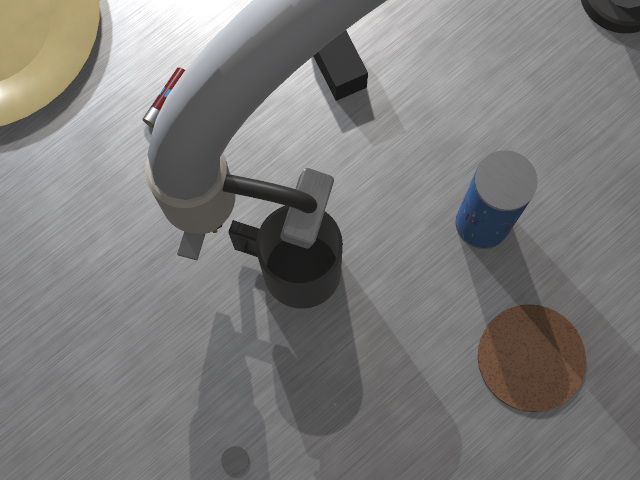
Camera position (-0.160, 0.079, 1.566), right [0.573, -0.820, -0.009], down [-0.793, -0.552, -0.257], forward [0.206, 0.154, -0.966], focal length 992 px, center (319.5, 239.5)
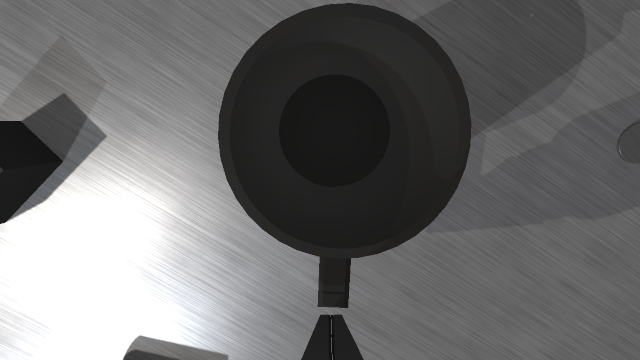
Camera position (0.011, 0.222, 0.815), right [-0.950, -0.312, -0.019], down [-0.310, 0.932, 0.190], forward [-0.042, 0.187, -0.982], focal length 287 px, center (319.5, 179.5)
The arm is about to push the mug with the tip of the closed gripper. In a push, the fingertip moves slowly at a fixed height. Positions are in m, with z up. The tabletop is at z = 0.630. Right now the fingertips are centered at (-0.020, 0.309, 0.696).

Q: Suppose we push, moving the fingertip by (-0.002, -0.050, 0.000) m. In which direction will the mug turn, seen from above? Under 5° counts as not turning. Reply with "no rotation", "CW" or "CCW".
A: CCW

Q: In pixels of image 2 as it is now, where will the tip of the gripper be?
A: (371, 231)

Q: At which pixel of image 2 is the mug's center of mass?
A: (335, 147)

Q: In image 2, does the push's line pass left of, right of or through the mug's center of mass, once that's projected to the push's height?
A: Right of it

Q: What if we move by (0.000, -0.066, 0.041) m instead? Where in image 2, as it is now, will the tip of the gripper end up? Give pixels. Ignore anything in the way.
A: (407, 229)

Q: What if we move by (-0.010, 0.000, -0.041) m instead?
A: (346, 283)

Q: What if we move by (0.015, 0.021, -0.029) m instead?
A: (293, 314)

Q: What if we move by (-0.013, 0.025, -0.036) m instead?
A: (337, 325)
